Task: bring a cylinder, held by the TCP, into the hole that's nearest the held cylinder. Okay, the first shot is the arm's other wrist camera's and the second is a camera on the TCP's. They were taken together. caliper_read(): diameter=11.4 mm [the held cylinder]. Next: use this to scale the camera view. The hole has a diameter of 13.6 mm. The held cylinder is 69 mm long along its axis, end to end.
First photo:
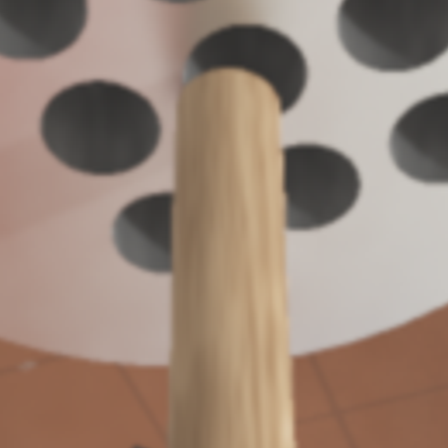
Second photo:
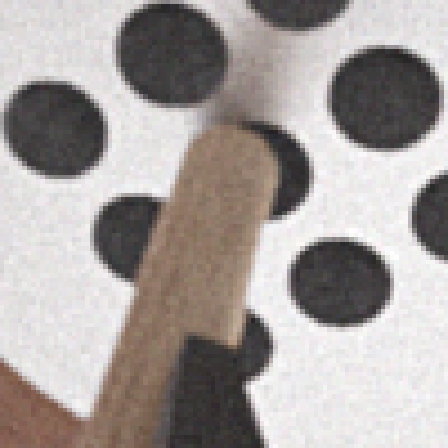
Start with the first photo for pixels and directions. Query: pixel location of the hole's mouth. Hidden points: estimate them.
(245, 76)

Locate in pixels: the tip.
(227, 112)

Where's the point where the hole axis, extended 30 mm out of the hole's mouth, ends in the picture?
(256, 275)

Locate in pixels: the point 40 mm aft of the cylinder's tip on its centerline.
(230, 386)

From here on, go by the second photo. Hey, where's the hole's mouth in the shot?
(258, 173)

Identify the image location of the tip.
(227, 170)

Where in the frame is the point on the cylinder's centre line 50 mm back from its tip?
(158, 405)

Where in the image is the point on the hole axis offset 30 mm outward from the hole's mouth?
(220, 304)

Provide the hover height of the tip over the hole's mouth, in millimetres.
2.4 mm

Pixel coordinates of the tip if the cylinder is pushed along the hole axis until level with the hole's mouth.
(230, 161)

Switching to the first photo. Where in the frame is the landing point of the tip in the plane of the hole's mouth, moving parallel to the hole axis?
(226, 98)

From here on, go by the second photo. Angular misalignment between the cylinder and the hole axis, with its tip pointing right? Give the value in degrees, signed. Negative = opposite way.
-1

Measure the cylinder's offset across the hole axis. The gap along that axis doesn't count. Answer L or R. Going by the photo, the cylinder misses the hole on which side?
L

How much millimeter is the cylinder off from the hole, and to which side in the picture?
3.5 mm to the left

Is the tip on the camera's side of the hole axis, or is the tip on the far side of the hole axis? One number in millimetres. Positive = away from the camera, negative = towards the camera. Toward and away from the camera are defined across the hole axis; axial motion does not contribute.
-0.5

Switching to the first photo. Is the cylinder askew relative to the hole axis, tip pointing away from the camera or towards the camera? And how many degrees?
away, 1 degree
